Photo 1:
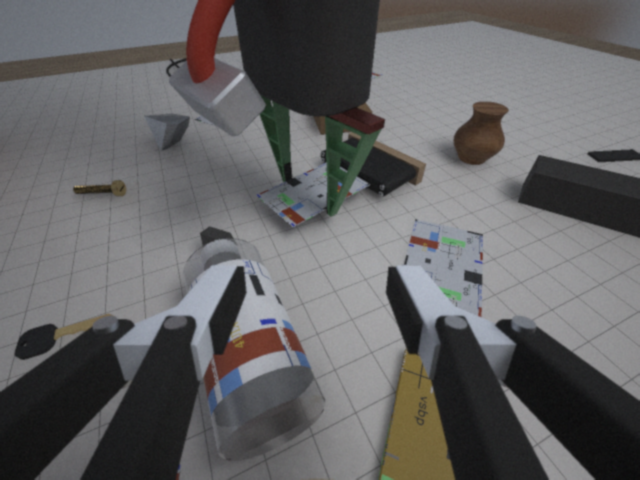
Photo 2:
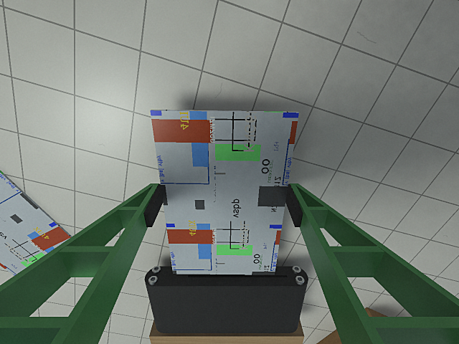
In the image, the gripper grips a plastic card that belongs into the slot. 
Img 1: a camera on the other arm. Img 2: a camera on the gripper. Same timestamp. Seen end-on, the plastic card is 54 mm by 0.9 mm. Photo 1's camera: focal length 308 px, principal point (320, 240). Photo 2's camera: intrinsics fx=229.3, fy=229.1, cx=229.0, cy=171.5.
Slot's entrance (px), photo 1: (346, 169)
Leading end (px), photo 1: (348, 172)
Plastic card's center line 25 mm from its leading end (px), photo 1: (329, 182)
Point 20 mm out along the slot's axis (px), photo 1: (331, 177)
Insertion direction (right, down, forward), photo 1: [0.75, -0.47, 0.46]
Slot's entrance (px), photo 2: (237, 276)
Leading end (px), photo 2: (223, 273)
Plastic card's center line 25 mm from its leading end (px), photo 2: (224, 238)
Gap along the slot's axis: 4 mm
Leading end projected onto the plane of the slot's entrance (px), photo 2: (223, 279)
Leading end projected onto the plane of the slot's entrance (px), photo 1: (352, 170)
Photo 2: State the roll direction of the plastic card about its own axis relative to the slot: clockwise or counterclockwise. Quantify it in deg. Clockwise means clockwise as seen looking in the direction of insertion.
0 degrees
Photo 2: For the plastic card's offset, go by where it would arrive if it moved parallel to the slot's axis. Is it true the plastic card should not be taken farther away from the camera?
No
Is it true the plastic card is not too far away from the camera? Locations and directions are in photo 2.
Yes
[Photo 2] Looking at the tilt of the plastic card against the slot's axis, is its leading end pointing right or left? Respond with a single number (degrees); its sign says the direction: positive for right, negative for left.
-1
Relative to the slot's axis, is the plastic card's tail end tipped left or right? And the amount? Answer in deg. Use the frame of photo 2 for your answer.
1 degree right
